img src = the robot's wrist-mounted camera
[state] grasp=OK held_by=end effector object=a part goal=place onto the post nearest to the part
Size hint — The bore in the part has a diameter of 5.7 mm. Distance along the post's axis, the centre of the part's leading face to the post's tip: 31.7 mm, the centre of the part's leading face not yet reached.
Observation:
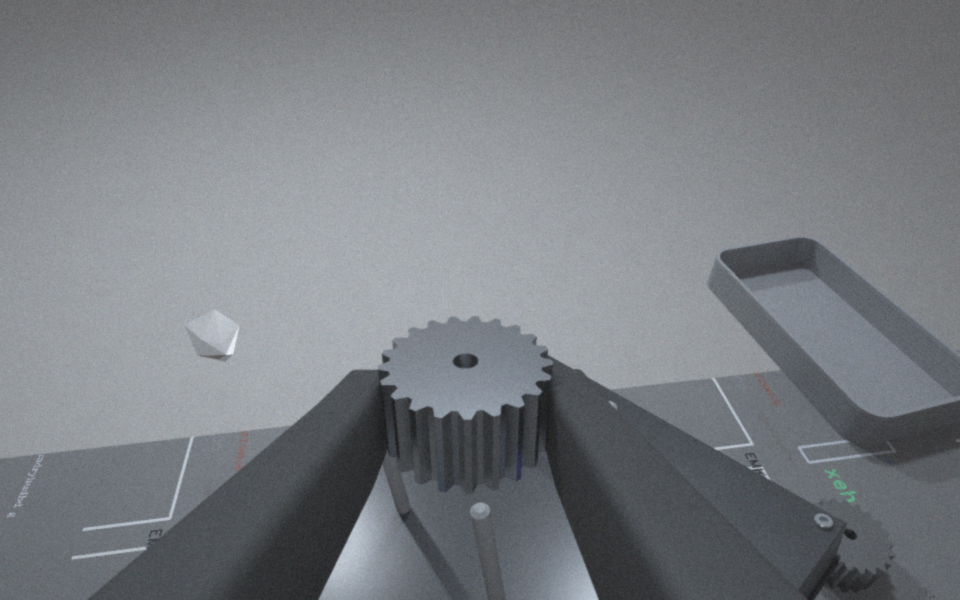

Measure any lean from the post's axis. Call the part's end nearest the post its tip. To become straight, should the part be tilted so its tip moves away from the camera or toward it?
It should be tilted so its tip moves away from the camera.
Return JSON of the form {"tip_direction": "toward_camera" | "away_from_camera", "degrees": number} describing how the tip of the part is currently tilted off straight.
{"tip_direction": "toward_camera", "degrees": 2}
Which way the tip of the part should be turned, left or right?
It should be turned to the right.
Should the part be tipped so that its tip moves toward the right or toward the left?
Its tip should move toward the right.
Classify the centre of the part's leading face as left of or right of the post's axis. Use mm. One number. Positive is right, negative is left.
0.5
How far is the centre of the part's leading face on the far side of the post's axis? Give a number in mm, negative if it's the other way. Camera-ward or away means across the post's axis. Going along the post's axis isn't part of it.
-2.7
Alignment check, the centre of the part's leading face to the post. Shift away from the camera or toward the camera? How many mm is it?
2.7 mm away
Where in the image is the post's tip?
[479, 508]
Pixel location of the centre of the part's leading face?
[466, 431]
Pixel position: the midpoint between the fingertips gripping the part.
[466, 410]
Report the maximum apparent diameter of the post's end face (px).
11
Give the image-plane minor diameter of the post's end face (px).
9
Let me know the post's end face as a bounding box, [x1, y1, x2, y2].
[474, 503, 485, 512]
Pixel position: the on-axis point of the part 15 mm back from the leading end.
[466, 380]
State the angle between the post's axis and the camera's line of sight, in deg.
38
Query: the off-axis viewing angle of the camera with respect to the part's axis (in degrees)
48
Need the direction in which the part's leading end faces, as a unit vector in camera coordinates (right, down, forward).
[0.00, 0.87, 0.50]
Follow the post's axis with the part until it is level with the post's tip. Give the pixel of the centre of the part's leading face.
[482, 515]
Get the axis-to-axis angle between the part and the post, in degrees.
7
